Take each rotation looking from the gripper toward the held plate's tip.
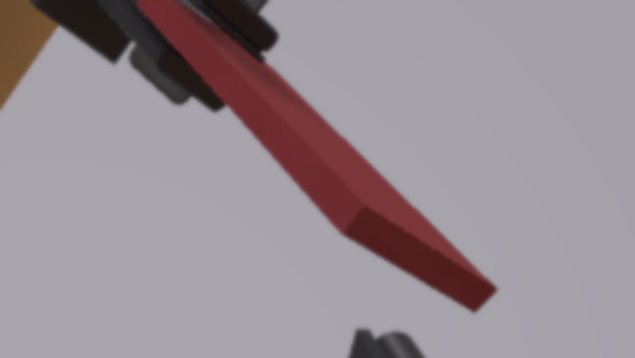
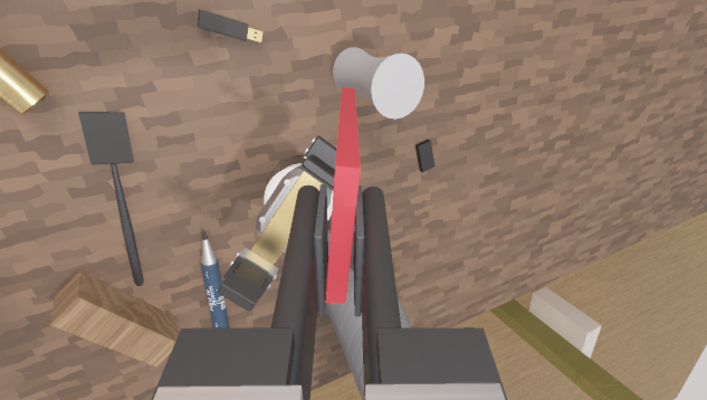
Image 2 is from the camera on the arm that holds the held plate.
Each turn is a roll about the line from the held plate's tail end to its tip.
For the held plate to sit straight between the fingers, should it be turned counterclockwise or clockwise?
Counterclockwise
